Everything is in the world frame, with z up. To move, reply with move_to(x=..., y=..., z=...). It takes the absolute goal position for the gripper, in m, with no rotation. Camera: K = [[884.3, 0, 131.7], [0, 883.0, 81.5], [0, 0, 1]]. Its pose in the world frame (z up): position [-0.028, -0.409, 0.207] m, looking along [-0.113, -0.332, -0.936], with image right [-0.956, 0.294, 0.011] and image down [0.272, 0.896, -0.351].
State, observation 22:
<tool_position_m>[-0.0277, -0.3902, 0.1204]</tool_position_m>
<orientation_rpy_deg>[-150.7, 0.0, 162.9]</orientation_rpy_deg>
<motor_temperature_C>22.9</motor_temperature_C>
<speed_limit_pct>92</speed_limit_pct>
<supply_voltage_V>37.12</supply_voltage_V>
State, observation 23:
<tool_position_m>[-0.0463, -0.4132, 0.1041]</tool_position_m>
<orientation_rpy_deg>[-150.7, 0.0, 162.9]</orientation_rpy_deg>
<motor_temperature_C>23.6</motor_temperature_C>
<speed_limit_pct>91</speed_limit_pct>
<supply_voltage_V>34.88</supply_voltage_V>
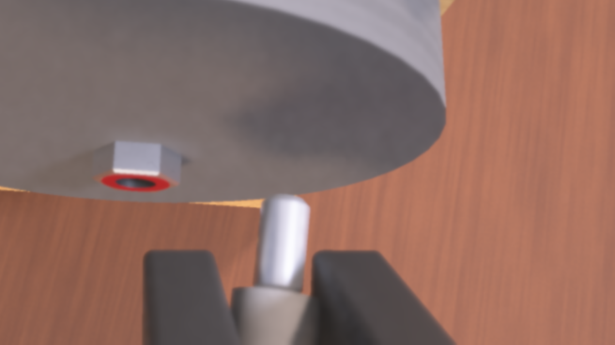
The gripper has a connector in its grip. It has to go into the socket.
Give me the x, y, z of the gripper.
[-0.0463, -0.4132, 0.1041]
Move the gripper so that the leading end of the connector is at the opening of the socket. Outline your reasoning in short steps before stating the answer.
Now at [-0.0463, -0.4132, 0.1041]
Move by [0.0132, -0.0141, -0.0312]
x: -0.0463 + 0.0132 = -0.0331
y: -0.4132 - 0.0141 = -0.4273
z: 0.1041 - 0.0312 = 0.0729
Answer: move_to(x=-0.0331, y=-0.4273, z=0.0729)
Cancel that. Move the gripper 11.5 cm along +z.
move_to(x=-0.0463, y=-0.4132, z=0.2191)
